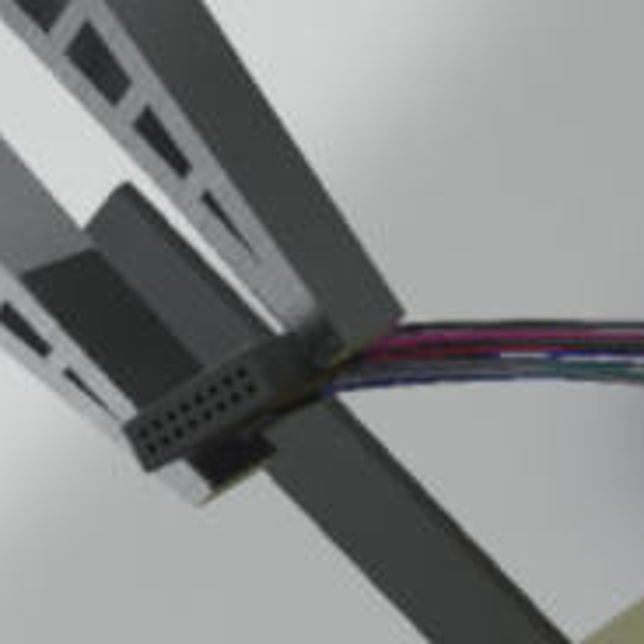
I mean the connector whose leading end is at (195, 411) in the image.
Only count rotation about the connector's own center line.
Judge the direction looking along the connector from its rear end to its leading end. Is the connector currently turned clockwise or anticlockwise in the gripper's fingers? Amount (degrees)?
15 degrees anticlockwise
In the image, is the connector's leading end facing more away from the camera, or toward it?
Toward
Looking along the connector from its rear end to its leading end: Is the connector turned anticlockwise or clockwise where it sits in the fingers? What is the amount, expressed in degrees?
15 degrees anticlockwise
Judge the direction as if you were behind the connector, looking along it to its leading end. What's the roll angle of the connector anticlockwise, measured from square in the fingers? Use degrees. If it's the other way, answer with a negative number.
15
